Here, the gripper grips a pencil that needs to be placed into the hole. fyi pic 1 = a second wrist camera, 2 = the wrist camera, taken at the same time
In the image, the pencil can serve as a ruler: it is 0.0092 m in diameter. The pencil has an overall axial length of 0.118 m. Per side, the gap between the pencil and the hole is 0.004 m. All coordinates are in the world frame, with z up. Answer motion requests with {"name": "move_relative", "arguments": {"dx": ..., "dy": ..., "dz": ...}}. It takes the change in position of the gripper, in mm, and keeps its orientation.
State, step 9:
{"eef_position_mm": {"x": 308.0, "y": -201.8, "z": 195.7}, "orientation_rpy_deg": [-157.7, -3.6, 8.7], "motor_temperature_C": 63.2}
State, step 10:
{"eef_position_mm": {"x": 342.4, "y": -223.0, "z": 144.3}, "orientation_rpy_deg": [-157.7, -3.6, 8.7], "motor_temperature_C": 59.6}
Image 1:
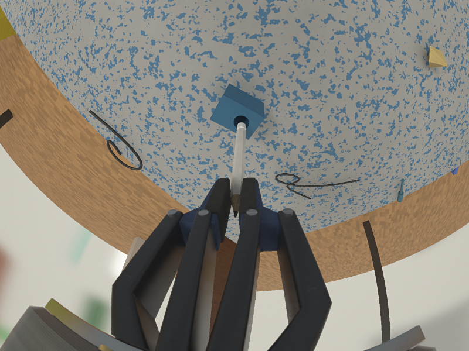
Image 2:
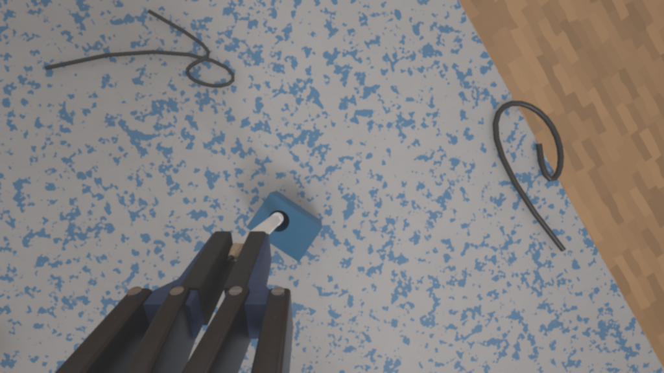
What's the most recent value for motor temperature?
59.6 C
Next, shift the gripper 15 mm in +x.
{"name": "move_relative", "arguments": {"dx": 15.0, "dy": 0.0, "dz": 0.0}}
